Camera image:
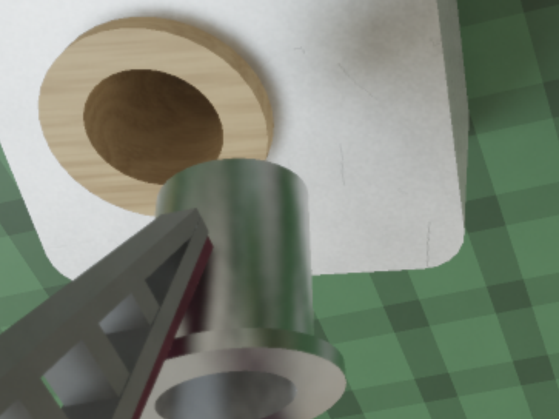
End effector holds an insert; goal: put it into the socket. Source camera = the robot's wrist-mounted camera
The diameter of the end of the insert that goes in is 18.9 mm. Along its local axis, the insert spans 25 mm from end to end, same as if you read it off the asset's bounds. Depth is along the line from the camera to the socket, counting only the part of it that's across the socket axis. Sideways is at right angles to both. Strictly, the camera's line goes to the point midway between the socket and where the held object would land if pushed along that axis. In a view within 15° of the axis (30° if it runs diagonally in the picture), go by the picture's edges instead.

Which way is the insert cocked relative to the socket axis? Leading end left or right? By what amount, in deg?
Left, 19°
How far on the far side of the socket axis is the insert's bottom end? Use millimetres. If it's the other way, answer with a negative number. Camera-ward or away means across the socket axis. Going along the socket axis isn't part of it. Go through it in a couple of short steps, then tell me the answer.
Leading end at x=234, y=201, socket at x=153, y=128
Gap along the axis ≈ 20.7 mm
Pushed straight in, it lands at x=273, y=112
Its miss has a component of 65.9 px toward the camera
Scale that way ≈ 5.31 px/mm
Offset = 65.9 / 5.31 = 12.4 mm
=> -12.4
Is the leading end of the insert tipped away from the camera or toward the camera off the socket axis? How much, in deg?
Toward, 11°
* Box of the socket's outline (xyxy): [83, 69, 223, 184]
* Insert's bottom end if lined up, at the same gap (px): x=94, y=219
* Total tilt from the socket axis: 22°
